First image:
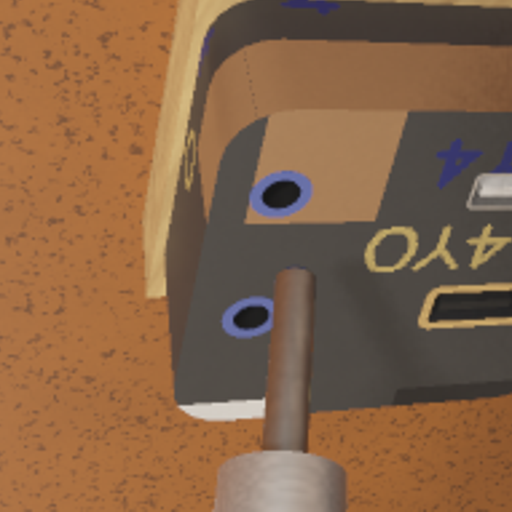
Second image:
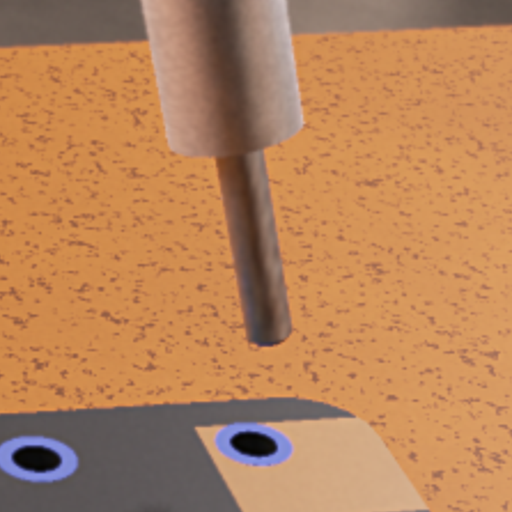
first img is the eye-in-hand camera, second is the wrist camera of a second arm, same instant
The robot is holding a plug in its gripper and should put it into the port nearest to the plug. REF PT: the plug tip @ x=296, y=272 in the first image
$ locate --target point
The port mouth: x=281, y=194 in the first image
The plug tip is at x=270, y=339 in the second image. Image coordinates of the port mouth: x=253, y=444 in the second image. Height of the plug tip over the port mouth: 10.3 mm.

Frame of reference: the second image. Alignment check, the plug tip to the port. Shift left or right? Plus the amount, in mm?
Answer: 0.0 mm

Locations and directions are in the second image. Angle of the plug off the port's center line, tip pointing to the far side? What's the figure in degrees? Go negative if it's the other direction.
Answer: -4

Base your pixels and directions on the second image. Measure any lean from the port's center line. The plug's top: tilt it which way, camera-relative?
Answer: Toward the camera.
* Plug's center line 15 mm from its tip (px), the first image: x=285, y=437
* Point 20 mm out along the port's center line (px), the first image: x=315, y=360
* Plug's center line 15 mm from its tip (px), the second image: x=241, y=168
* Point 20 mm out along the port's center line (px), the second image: x=287, y=235
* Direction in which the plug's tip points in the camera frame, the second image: [0.16, 0.84, 0.52]
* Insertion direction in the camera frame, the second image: [-0.14, 0.79, 0.60]
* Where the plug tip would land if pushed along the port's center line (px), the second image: x=254, y=443
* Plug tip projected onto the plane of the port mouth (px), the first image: x=280, y=194

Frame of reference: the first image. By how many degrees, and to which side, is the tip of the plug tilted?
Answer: 15° to the right

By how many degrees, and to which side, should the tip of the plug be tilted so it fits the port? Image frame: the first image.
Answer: 15° to the left
